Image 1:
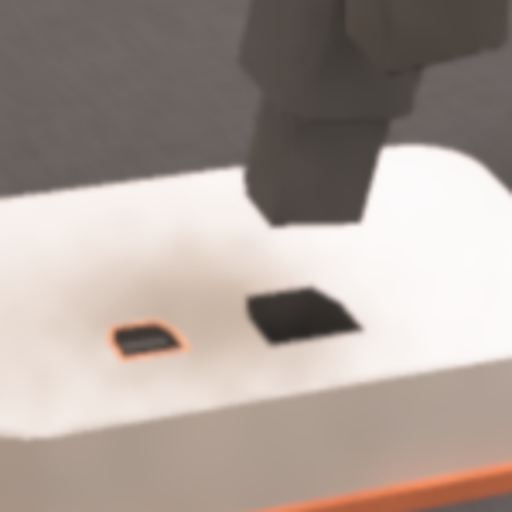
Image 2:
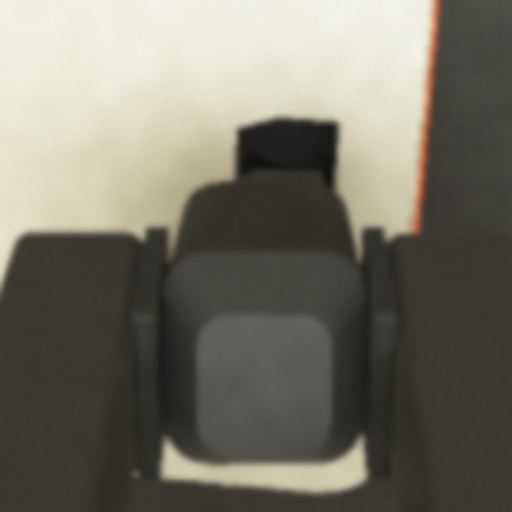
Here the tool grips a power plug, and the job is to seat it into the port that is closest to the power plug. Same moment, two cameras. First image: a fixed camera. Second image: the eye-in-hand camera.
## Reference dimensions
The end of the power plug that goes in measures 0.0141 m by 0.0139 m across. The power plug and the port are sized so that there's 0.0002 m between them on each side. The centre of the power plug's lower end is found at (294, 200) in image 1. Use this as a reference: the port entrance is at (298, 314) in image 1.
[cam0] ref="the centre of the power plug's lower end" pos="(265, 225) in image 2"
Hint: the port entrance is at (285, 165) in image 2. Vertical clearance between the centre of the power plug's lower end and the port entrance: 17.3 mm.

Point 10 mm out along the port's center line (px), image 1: (302, 251)
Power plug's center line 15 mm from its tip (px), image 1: (319, 103)
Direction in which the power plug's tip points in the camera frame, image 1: [-0.26, 0.80, 0.54]
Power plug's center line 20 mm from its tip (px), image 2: (265, 277)
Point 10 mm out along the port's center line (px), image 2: (279, 195)
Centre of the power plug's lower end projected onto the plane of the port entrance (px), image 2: (277, 171)
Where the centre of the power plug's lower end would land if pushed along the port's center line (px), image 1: (288, 311)
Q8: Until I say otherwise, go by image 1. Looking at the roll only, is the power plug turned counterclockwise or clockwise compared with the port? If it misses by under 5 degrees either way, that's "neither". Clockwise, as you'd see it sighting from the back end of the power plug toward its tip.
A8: neither
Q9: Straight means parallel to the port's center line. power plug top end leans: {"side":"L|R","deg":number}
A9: {"side":"R","deg":10}
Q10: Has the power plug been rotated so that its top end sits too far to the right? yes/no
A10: yes
